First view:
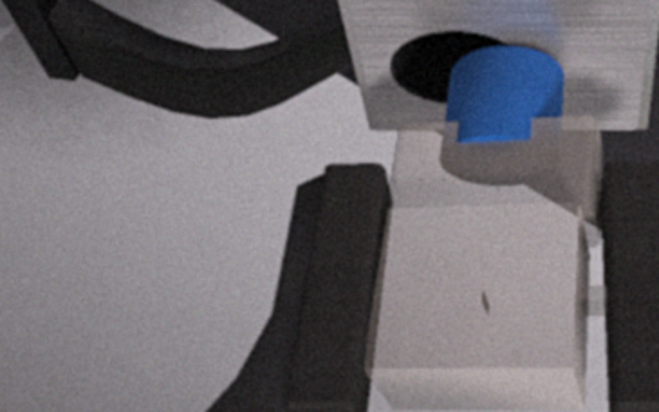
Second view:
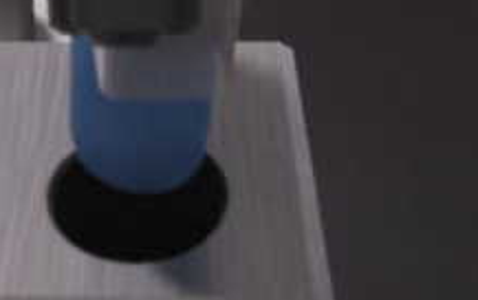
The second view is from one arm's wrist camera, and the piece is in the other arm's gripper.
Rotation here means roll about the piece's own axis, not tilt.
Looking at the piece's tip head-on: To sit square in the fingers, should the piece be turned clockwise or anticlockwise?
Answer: Anticlockwise

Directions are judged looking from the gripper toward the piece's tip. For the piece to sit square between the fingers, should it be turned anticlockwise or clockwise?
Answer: Clockwise
